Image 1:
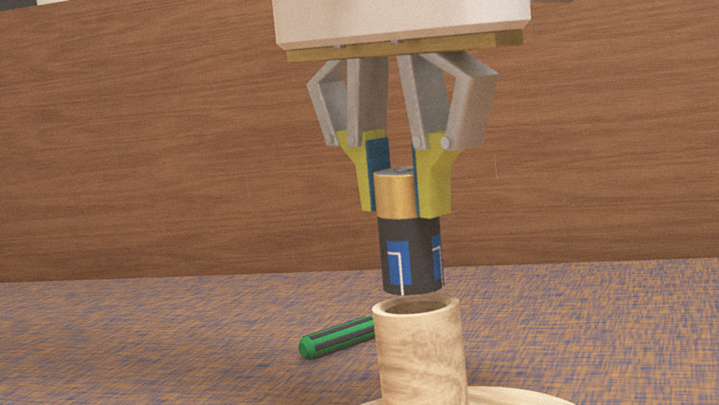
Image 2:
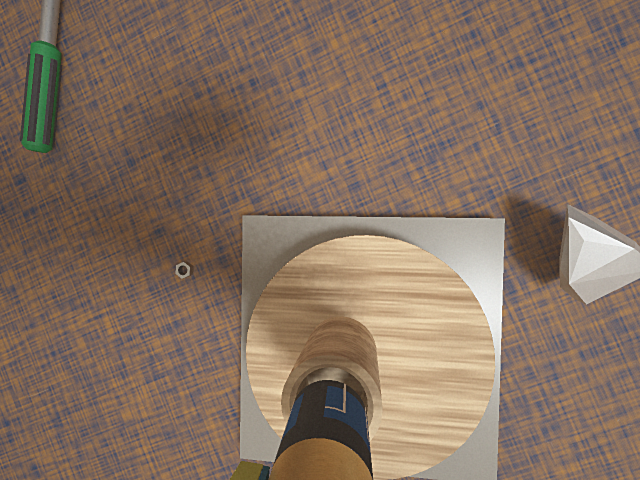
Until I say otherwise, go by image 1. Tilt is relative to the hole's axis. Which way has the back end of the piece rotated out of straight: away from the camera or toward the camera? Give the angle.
Toward the camera, 2°
